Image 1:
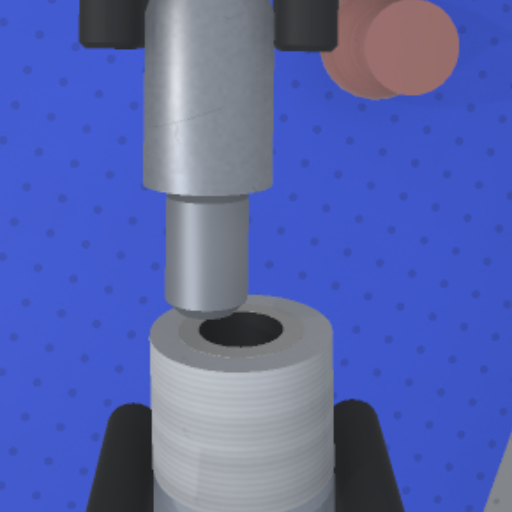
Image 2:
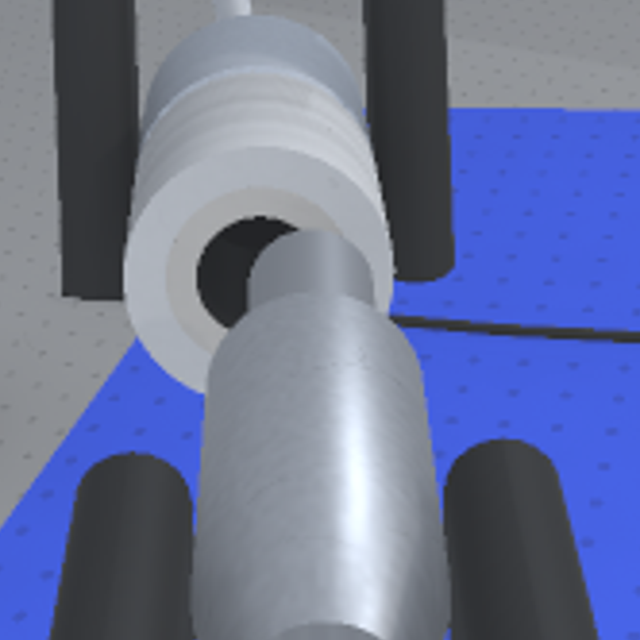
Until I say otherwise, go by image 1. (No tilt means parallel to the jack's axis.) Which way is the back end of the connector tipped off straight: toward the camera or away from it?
The back end is tipped away from the camera.
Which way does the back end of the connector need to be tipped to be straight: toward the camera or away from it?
The back end needs to be tipped toward the camera.
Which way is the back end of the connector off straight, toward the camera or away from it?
Away from the camera, by 3°.
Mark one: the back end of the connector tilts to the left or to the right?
right
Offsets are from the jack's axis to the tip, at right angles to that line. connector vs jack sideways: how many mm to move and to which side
4 mm, right
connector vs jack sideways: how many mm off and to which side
4 mm, left
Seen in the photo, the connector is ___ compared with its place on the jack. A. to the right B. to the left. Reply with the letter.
B
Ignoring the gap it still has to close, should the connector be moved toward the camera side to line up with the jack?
No
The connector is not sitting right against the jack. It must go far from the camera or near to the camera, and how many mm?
Far from the camera, by 1 mm.
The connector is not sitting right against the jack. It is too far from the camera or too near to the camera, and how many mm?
Too near to the camera, by 1 mm.
